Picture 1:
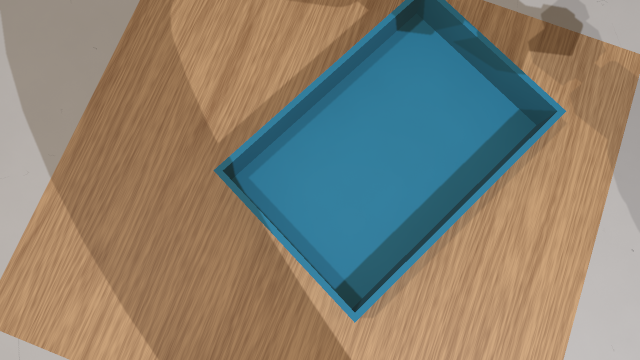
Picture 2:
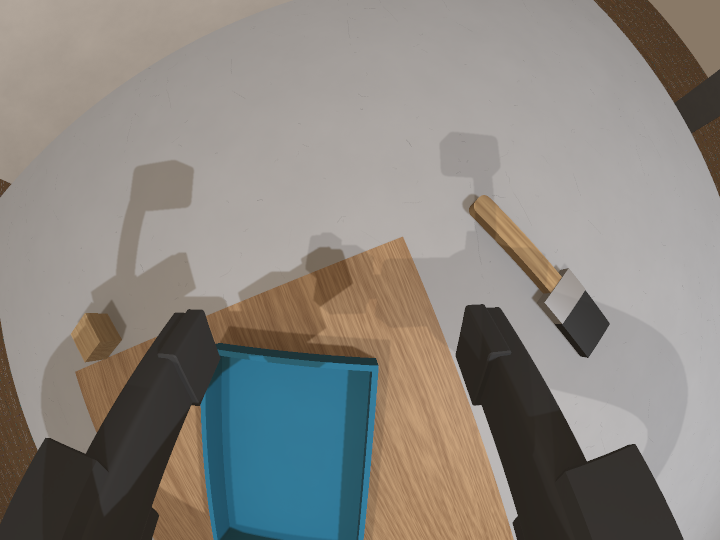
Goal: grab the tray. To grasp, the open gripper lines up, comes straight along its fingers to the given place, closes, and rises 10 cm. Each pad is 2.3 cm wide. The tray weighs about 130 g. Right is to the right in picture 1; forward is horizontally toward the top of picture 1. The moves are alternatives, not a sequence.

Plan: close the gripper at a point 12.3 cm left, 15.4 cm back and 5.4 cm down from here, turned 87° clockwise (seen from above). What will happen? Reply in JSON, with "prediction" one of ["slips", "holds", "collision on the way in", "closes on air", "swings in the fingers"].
{"prediction": "closes on air"}

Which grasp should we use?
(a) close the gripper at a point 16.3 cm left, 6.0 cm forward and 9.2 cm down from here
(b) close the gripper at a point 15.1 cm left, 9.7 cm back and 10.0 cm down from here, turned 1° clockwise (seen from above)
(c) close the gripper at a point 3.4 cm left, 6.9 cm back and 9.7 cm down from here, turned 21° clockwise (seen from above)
(c)

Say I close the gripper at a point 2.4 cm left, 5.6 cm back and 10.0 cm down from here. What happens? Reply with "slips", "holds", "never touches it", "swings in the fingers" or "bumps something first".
holds

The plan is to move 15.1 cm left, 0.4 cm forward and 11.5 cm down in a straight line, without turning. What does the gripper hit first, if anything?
The tray

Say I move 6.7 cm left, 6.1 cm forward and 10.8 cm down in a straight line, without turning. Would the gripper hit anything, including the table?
Yes.

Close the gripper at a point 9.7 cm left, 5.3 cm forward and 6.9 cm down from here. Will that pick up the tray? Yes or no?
No
